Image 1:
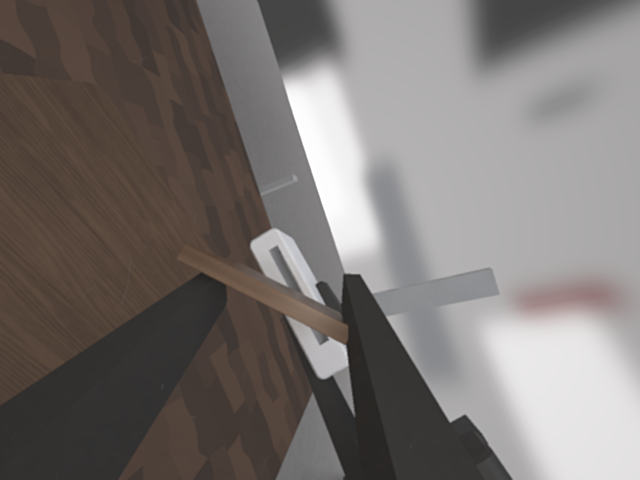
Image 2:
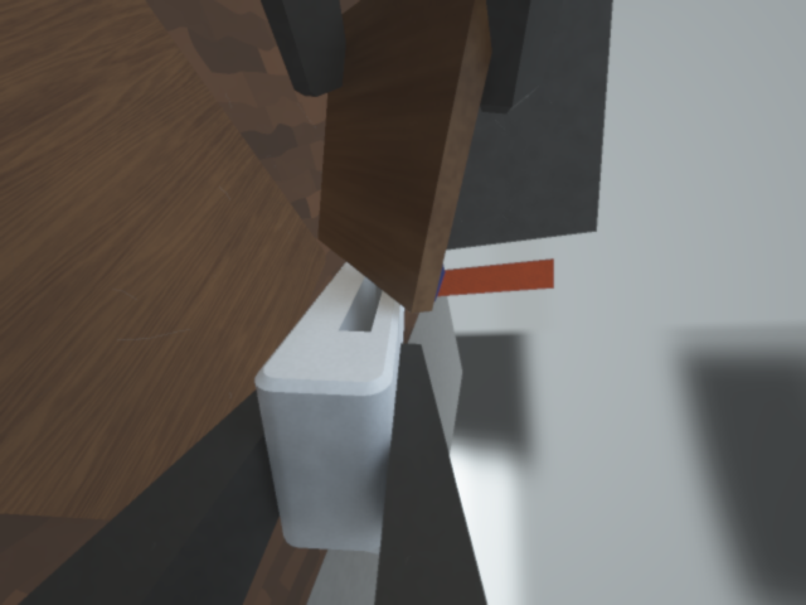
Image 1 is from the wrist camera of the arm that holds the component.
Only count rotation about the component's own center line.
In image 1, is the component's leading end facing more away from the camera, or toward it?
away

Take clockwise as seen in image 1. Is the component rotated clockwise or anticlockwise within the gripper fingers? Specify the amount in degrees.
24° clockwise
